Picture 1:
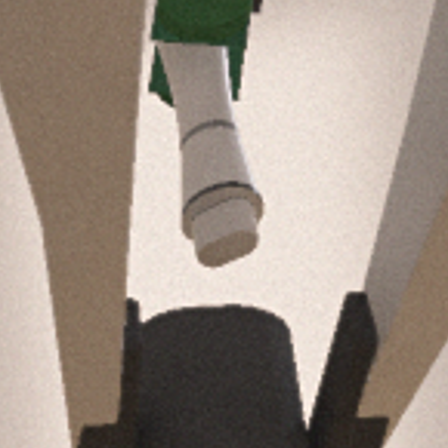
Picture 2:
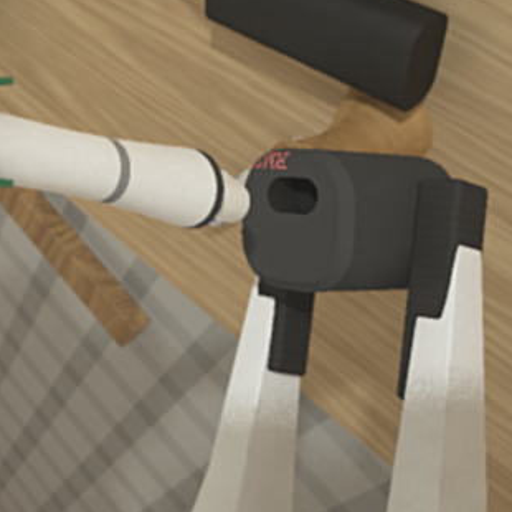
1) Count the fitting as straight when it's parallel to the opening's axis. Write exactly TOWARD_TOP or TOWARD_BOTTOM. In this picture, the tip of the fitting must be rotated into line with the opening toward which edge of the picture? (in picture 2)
TOWARD_TOP
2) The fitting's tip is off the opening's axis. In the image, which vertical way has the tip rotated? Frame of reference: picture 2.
Down
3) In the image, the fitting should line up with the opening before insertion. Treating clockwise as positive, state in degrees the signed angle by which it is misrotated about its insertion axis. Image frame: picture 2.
+29°
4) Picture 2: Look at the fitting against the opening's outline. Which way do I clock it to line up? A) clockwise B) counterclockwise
B
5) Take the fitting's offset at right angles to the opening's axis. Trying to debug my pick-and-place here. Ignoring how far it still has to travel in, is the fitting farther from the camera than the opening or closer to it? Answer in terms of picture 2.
Closer
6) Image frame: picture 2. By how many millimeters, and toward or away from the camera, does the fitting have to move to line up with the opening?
4.5 mm away from the camera.
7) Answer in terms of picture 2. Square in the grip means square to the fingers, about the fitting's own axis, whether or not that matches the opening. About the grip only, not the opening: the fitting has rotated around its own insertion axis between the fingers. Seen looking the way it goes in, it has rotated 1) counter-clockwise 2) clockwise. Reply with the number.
2
